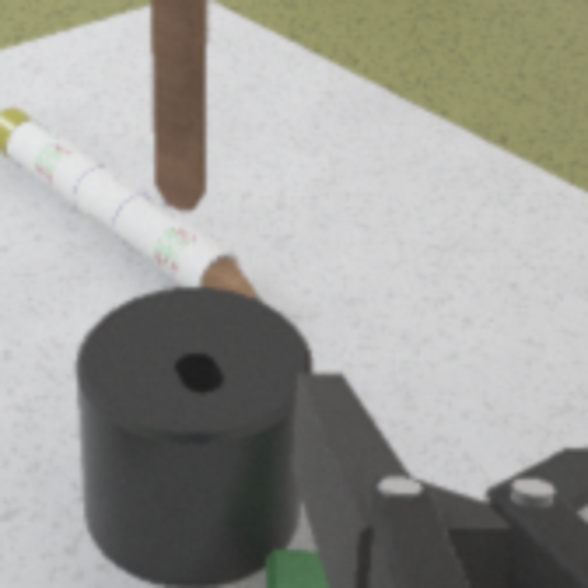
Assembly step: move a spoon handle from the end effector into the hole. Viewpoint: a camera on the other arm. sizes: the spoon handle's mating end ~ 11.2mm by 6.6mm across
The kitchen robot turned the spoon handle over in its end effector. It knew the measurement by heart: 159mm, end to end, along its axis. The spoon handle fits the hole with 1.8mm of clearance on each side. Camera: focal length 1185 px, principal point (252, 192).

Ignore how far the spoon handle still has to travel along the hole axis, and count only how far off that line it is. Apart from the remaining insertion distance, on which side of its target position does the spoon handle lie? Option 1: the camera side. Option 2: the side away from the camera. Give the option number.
1
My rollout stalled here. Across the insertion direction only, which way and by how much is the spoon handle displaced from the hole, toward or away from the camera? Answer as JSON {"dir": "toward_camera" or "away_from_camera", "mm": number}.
{"dir": "toward_camera", "mm": 22.1}
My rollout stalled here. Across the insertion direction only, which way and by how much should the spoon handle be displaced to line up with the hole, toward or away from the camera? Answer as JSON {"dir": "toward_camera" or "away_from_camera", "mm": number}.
{"dir": "away_from_camera", "mm": 22.1}
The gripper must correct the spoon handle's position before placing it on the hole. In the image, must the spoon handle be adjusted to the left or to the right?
To the right
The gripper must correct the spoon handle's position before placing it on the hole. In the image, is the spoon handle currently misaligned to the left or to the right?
To the left
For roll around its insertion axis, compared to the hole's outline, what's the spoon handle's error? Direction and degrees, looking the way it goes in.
Counterclockwise 30°
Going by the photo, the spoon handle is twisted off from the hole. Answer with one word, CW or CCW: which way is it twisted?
CCW
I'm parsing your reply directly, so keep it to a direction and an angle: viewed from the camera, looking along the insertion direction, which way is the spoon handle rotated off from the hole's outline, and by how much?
counterclockwise 30°
